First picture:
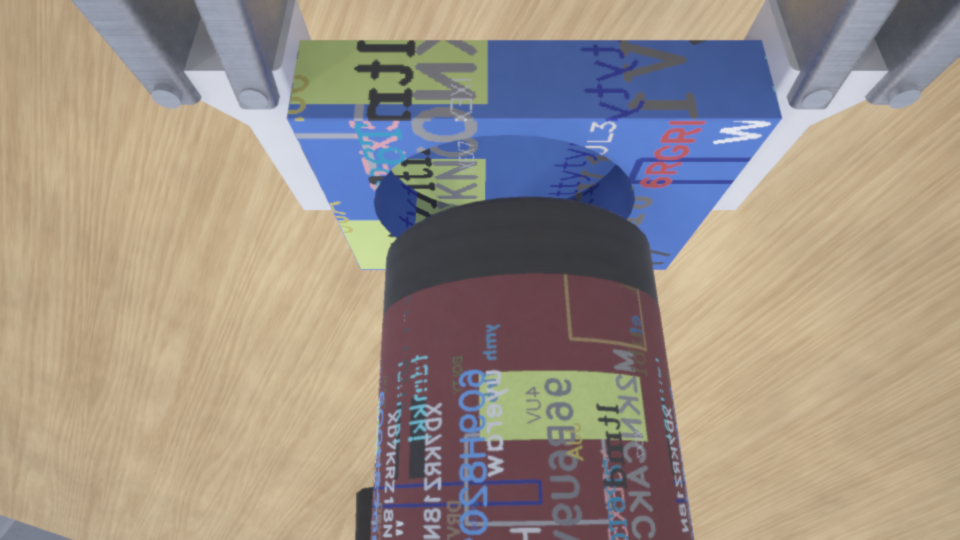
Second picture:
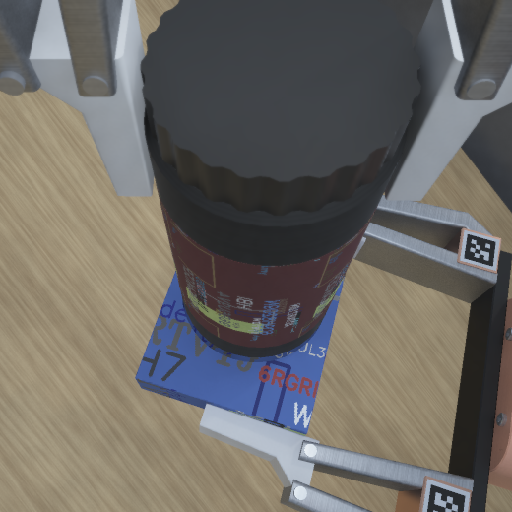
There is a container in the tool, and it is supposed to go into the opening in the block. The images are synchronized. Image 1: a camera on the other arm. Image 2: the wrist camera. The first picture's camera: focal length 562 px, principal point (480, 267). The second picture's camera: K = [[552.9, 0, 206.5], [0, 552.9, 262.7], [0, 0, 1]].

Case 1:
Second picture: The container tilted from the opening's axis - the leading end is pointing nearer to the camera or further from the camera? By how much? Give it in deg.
Further, 1°
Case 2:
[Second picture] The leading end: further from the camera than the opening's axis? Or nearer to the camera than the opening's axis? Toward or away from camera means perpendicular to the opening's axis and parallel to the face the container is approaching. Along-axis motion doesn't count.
Nearer
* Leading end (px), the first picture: (516, 256)
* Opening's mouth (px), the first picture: (503, 213)
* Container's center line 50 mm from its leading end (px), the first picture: (527, 503)
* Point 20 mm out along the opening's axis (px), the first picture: (504, 295)
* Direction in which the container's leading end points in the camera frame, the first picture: [-0.02, -0.92, 0.39]
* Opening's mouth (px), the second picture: (253, 291)
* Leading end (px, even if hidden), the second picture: (255, 286)
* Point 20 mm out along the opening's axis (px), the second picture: (256, 271)
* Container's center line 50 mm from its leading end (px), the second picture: (261, 225)
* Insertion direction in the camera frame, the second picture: [0.03, 0.42, 0.91]
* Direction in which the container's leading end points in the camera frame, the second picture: [0.04, 0.41, 0.91]
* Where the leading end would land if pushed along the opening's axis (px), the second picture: (253, 297)
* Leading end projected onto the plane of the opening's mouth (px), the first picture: (514, 211)
